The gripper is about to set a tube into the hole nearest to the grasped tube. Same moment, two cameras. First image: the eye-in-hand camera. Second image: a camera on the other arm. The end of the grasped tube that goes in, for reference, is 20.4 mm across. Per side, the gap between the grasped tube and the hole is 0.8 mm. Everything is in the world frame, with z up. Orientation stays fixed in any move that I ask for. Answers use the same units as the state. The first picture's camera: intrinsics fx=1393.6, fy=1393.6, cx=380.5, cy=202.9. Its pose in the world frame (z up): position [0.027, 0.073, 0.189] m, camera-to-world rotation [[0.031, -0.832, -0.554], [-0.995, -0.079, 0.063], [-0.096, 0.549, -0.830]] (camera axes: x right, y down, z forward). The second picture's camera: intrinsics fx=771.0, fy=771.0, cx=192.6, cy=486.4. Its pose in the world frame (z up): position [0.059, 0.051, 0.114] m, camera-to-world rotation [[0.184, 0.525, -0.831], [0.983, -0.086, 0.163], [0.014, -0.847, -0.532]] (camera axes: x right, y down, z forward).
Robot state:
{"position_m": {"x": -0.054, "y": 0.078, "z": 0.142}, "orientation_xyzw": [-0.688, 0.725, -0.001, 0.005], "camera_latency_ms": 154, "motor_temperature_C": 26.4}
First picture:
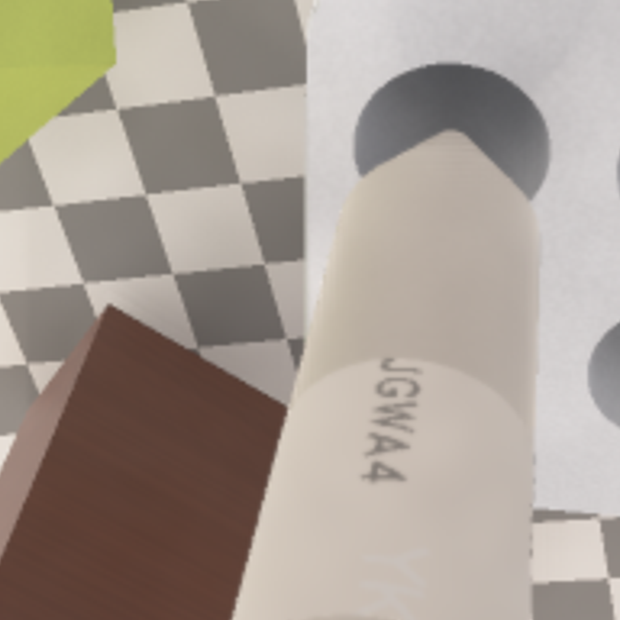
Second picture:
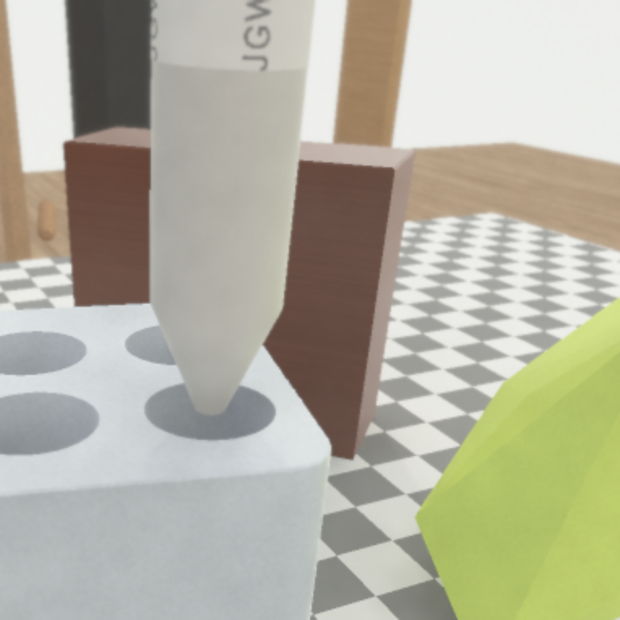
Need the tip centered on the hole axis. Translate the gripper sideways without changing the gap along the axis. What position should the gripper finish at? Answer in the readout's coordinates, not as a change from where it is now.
{"x": -0.054, "y": 0.078, "z": 0.142}
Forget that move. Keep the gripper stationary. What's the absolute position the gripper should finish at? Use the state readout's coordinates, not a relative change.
{"x": -0.054, "y": 0.078, "z": 0.142}
